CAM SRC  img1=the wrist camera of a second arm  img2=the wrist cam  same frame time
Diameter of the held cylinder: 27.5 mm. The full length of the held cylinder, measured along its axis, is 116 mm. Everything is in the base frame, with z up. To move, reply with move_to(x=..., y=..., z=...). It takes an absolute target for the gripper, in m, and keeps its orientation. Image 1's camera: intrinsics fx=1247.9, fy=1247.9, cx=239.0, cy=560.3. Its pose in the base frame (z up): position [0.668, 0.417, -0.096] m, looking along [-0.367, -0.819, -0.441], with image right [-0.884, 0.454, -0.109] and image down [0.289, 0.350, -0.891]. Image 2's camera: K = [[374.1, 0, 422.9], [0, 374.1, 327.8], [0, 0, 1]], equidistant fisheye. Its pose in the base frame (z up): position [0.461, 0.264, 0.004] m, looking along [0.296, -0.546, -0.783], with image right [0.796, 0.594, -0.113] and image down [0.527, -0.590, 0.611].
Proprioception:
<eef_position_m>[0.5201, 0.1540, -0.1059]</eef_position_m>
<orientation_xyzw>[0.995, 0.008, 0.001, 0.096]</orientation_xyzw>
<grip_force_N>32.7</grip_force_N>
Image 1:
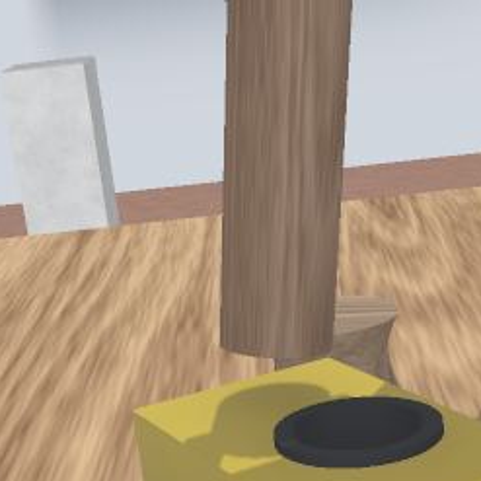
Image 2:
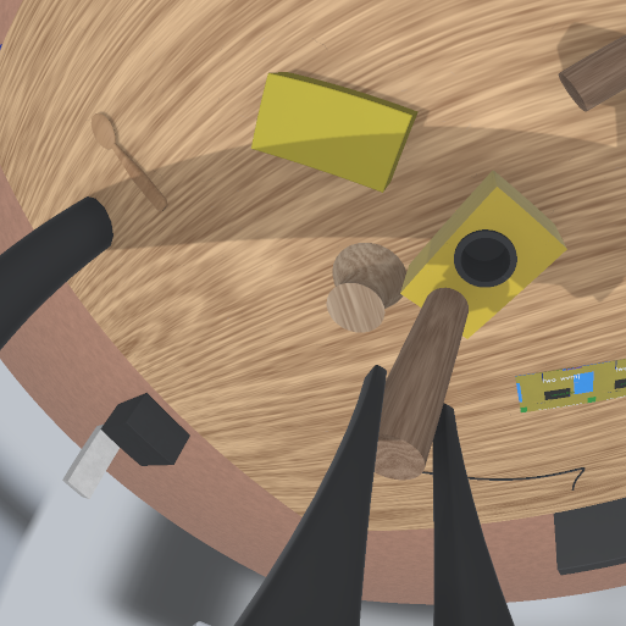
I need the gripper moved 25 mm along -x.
move_to(x=0.4951, y=0.1540, z=-0.1059)
